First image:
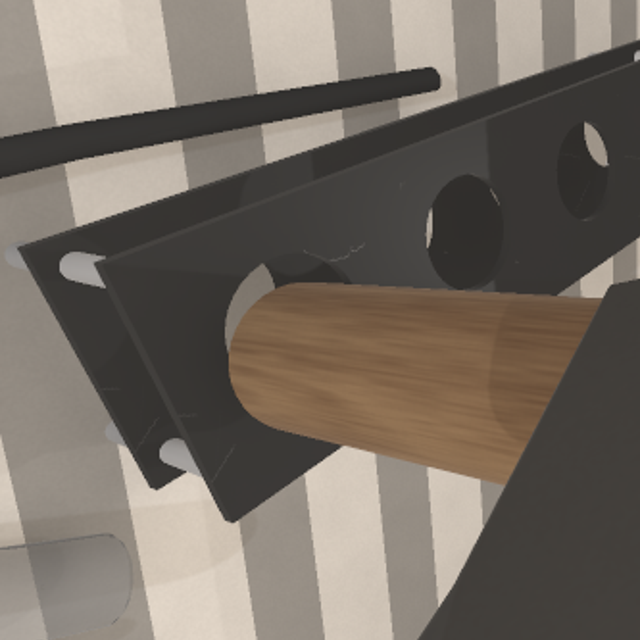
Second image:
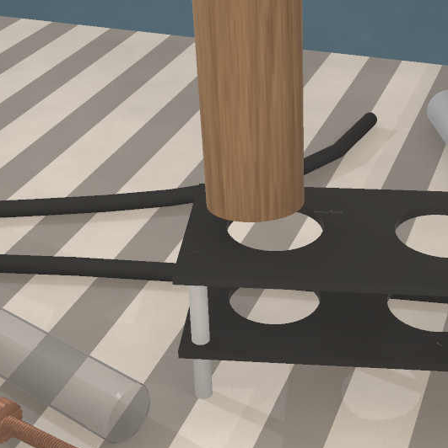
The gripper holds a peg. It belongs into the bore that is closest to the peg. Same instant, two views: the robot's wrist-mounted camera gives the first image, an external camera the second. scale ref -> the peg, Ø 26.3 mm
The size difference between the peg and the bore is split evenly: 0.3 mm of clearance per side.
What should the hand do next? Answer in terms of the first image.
Swing the peg's tail end 3° toward the bottom of the picture and 6° further from the camera, pivoting on its tip. Move the peg 5 mm toward the top of the picture and 3 mm further from the camera. Then guide it straight in.

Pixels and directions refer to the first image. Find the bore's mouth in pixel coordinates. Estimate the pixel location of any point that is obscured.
[298, 325]

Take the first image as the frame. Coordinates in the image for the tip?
[306, 356]

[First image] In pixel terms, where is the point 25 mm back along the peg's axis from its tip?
[396, 370]

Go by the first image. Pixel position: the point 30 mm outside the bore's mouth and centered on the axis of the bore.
[413, 350]

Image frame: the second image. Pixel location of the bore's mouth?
[275, 225]

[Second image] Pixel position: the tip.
[255, 202]

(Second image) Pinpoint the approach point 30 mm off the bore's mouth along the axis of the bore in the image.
[275, 123]

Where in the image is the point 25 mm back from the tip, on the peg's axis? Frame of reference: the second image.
[251, 111]

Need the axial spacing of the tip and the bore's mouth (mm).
8

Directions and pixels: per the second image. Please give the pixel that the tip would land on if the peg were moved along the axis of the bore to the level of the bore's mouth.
[255, 228]

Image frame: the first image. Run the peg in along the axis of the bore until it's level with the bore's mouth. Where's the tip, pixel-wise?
[277, 349]
